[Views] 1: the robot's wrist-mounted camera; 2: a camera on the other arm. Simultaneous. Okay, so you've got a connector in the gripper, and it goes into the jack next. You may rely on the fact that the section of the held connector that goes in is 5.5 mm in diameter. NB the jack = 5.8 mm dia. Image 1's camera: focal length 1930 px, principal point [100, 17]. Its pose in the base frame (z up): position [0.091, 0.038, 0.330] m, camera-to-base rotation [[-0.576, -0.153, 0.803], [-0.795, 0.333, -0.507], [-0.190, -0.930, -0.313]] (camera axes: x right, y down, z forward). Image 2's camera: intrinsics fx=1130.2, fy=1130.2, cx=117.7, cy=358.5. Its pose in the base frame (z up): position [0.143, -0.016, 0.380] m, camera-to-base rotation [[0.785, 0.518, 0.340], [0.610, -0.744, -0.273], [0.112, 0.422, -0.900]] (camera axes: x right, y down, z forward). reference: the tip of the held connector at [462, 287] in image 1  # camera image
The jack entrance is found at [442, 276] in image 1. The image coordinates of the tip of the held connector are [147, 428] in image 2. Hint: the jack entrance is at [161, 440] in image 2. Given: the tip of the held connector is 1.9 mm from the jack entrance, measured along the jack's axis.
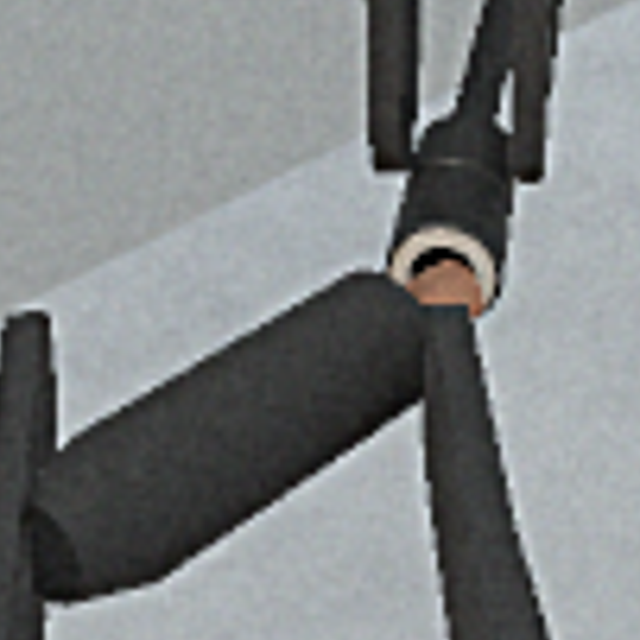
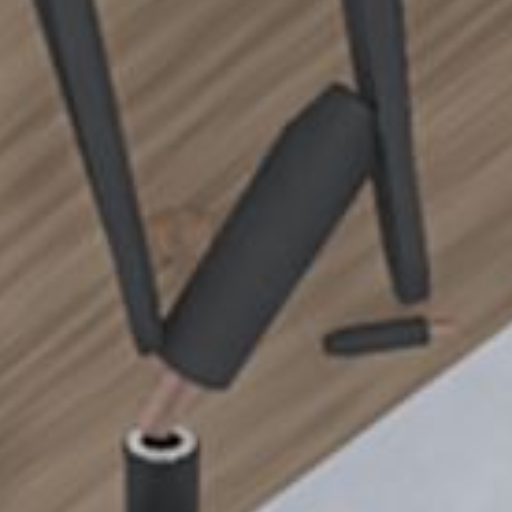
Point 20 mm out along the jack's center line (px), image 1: [419, 398]
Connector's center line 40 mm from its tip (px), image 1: [135, 495]
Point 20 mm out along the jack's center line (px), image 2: [160, 299]
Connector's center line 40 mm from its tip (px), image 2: [316, 167]
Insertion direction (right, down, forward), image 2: [0.02, 0.90, 0.44]
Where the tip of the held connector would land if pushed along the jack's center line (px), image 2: [148, 441]
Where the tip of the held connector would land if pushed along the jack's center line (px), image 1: [463, 277]
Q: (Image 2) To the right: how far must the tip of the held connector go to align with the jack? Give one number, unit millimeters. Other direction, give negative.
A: 2
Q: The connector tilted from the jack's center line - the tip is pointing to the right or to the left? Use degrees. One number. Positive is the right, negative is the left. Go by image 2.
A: -30
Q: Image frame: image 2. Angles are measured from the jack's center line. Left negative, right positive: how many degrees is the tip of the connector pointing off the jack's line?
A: -30°
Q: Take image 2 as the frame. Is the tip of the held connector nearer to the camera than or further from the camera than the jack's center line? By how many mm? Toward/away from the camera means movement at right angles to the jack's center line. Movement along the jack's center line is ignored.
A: 0 mm
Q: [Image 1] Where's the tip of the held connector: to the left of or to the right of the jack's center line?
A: Right
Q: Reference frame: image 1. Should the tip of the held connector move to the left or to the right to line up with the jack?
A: Left
